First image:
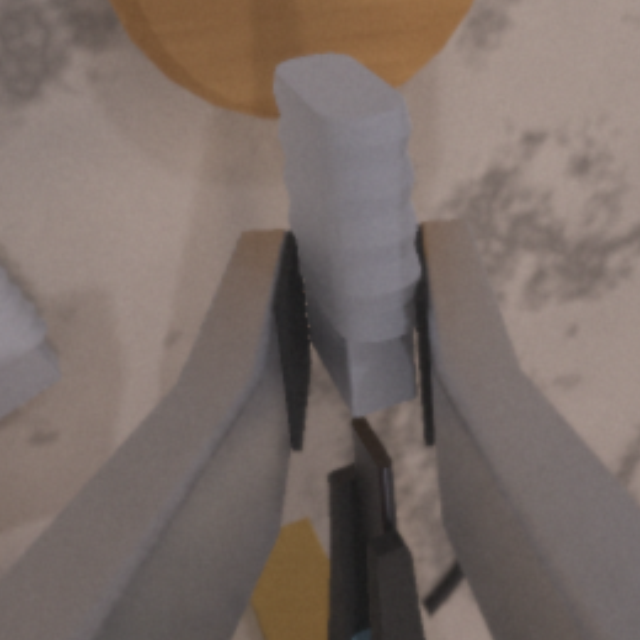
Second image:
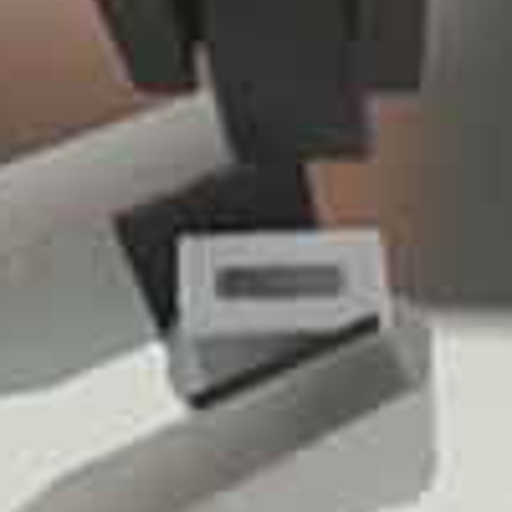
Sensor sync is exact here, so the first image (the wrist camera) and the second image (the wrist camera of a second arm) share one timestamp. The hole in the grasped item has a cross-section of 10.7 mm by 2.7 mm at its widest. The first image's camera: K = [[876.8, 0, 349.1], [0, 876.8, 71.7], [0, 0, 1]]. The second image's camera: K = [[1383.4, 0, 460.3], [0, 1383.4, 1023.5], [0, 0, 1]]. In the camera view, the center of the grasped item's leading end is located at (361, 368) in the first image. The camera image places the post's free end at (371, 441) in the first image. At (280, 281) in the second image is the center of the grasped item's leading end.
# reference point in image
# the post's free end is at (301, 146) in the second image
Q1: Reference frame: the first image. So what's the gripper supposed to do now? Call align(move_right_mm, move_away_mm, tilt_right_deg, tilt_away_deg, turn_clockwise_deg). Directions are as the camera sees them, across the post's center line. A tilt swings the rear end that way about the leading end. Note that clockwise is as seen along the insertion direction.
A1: align(0.4, 3.6, 0, 0, -2)

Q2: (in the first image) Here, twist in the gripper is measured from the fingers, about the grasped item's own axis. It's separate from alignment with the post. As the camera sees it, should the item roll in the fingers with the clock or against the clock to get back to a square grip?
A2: with the clock

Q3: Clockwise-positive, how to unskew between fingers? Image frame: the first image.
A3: +22°

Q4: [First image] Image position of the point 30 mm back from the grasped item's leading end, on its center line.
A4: (340, 137)

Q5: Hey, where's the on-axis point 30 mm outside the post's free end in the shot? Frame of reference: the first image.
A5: (353, 234)

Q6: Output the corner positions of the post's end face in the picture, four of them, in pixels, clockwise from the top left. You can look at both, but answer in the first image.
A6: (348, 419), (363, 414), (395, 464), (379, 470)

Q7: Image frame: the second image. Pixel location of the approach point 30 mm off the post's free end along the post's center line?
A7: (340, 358)

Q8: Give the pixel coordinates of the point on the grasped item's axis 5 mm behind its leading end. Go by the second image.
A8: (288, 314)

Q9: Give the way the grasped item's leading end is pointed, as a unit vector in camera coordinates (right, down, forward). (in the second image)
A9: [0.00, 0.00, -1.00]

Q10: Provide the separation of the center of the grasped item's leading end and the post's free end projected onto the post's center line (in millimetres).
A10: 14.0 mm

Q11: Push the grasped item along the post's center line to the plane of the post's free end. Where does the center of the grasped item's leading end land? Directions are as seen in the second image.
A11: (253, 170)

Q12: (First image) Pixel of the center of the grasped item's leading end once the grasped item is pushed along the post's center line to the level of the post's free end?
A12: (369, 462)
